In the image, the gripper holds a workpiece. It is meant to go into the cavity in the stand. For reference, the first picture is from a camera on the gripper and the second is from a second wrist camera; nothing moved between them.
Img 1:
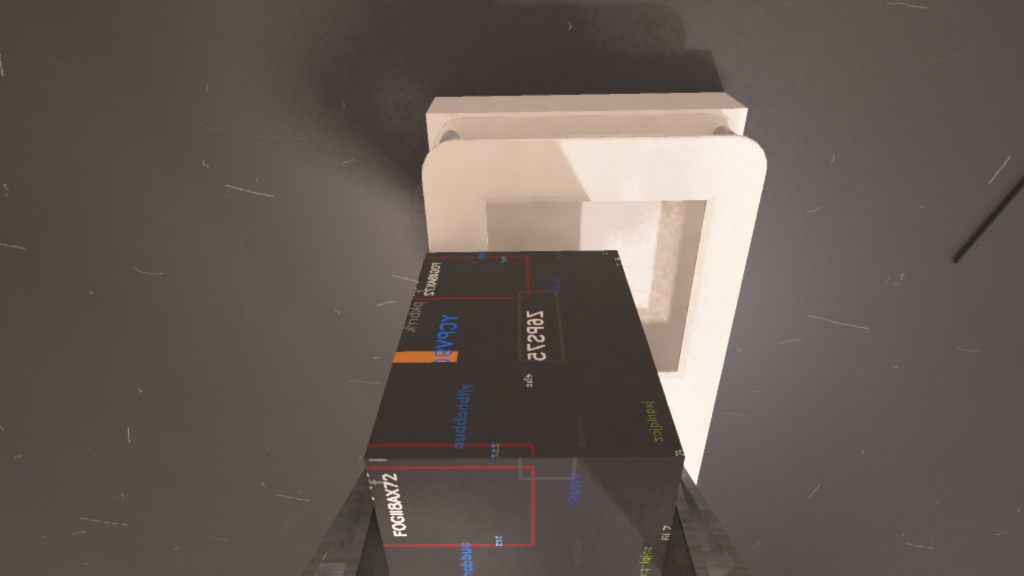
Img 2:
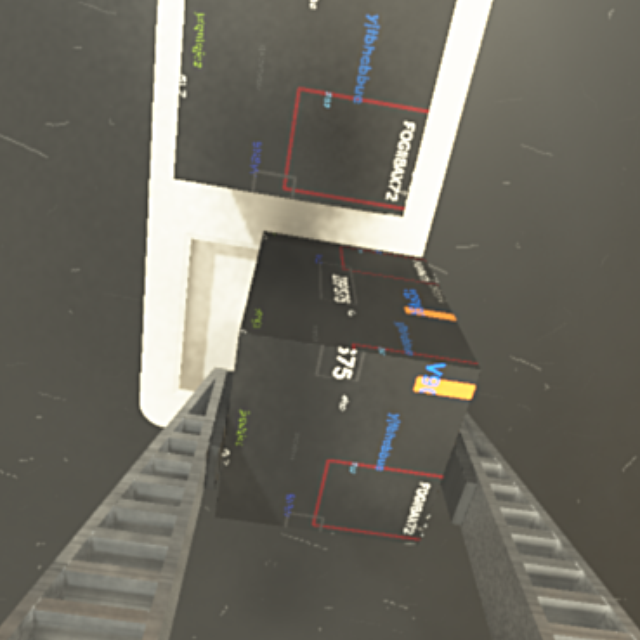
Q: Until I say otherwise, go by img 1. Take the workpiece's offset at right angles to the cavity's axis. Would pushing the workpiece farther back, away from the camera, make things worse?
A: Yes

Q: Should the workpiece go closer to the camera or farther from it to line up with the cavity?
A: Closer

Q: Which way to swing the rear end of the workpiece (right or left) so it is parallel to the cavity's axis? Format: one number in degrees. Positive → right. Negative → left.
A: 0.0

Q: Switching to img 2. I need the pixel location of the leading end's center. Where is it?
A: (329, 317)

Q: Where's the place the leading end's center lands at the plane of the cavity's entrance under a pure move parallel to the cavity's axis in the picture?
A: (329, 315)

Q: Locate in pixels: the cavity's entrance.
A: (267, 333)

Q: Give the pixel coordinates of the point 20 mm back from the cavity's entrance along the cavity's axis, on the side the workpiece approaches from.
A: (263, 362)

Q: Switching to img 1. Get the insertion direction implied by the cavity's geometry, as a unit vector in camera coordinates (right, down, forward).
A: [0.01, -0.52, 0.86]

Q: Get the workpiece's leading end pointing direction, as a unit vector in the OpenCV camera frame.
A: [0.01, -0.52, 0.86]

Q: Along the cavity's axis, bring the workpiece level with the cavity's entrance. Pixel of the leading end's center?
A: (522, 326)

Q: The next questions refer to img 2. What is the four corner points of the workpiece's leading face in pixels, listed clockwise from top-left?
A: (263, 230), (424, 256), (387, 393), (243, 371)

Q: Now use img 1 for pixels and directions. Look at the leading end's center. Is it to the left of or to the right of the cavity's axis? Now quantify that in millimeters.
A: 20 mm left

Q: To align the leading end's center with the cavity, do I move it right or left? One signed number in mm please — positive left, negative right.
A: -20

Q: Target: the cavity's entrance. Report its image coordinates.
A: (590, 296)

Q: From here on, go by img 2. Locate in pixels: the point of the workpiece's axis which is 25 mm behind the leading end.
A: (331, 353)

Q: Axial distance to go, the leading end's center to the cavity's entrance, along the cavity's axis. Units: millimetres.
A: 1 mm

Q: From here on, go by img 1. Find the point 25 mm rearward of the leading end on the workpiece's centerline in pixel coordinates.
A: (523, 386)

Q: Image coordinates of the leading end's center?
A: (522, 329)

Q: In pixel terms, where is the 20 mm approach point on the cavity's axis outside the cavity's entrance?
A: (599, 338)

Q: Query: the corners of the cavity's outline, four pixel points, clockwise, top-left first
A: (485, 204), (707, 201), (678, 374), (493, 375)

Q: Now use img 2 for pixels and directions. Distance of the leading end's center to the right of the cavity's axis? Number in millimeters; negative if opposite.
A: 20

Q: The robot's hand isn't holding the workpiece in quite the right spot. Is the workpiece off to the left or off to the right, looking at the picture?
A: It's off to the right.
